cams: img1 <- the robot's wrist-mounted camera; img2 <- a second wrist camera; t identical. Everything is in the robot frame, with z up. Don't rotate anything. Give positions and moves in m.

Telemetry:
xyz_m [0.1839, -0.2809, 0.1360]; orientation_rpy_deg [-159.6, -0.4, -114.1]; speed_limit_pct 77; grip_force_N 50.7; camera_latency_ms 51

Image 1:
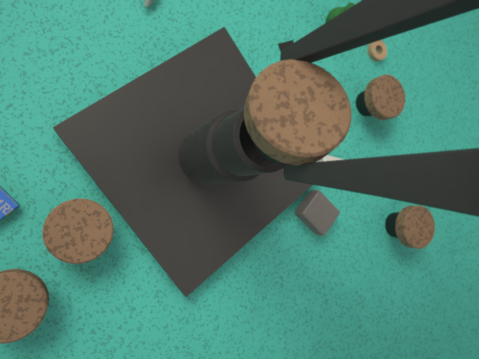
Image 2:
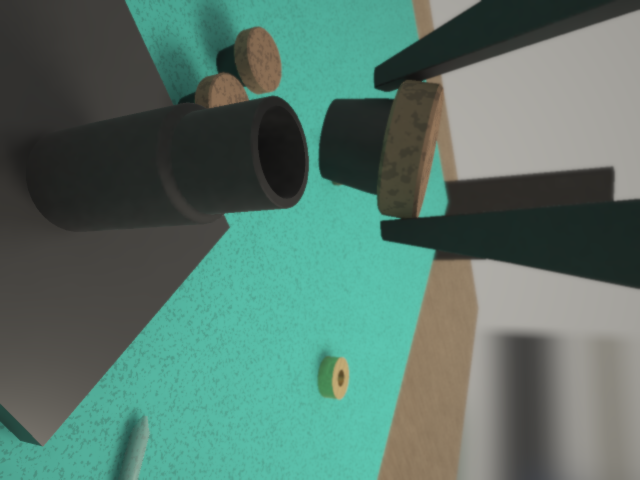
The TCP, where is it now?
[0.1839, -0.2809, 0.1360]
